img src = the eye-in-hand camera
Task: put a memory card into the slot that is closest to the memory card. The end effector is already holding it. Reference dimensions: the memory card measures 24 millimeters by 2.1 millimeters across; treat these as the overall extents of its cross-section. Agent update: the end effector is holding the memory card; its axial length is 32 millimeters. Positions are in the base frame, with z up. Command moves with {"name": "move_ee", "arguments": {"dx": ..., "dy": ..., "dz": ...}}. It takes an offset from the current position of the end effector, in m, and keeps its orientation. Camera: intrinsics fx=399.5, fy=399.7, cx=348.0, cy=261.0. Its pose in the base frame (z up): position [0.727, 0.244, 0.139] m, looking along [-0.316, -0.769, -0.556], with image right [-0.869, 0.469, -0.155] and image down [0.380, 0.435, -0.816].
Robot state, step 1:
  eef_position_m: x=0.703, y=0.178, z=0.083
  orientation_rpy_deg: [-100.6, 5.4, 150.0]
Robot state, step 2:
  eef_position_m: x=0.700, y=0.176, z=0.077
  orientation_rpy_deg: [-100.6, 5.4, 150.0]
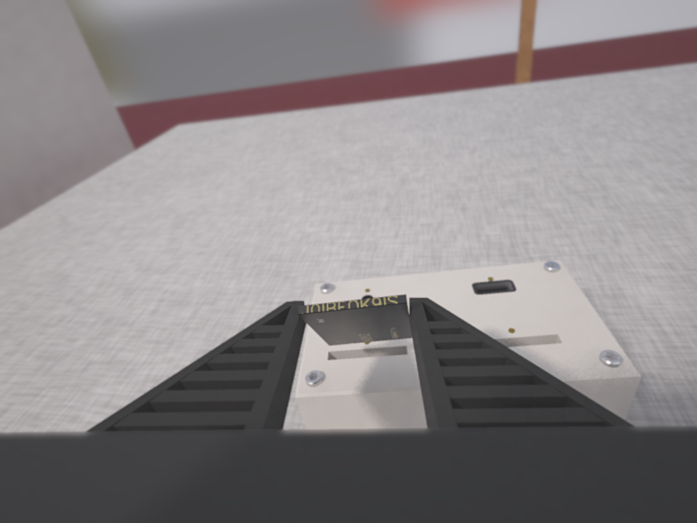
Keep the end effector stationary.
{"name": "move_ee", "arguments": {"dx": 0.000, "dy": 0.000, "dz": 0.000}}
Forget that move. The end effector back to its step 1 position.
{"name": "move_ee", "arguments": {"dx": 0.003, "dy": 0.002, "dz": 0.006}}
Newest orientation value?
[-100.6, 5.4, 150.0]
